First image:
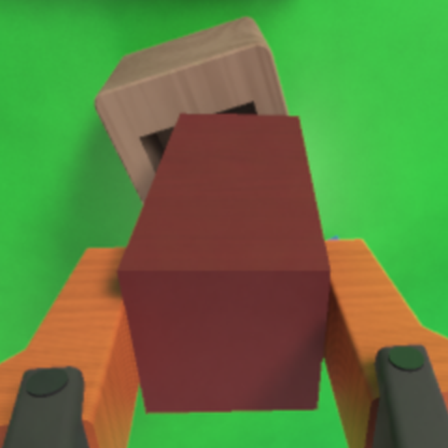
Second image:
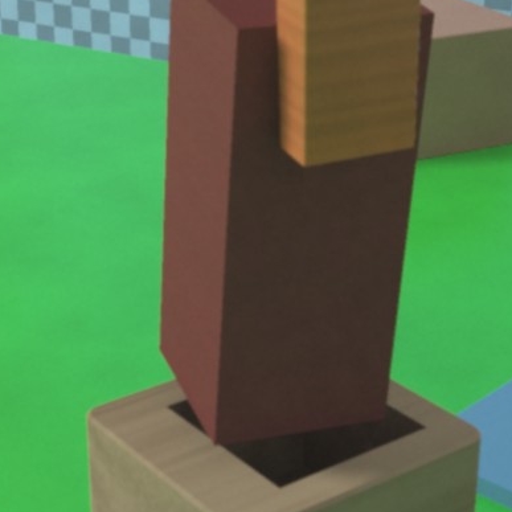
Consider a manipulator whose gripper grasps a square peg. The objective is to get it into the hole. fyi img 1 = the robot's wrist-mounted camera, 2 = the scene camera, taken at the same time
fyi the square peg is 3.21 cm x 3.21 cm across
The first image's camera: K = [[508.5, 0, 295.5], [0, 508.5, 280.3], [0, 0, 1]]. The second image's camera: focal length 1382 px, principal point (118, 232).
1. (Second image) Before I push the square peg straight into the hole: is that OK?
Not yet. Swing the square peg's tail end 3° to the left and 4° further from the camera, pivoting on its tip. Roll it 17° anticlockwise, as seen from its tail end. Move the square peg 0.0049 m to the right and 0.0057 m nearer to the camera. Then guide it straight in.
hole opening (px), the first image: (216, 173)
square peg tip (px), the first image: (241, 170)
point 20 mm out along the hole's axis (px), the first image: (218, 202)
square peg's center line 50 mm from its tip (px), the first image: (235, 266)
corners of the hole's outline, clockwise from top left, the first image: (138, 137), (253, 100), (286, 205), (184, 236)
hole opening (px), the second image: (293, 416)
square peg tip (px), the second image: (267, 382)
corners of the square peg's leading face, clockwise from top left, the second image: (158, 349), (314, 328), (385, 418), (214, 445)
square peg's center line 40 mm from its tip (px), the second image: (282, 186)
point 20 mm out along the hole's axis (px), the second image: (295, 317)
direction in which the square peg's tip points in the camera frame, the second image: [-0.01, 0.89, 0.46]
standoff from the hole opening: 0.0037 m
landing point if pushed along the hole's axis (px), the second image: (267, 400)
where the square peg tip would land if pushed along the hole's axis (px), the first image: (240, 165)
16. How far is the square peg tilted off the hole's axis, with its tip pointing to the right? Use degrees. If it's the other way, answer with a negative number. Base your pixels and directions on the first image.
+5
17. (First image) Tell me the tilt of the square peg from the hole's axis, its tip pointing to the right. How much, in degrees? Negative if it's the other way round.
+5
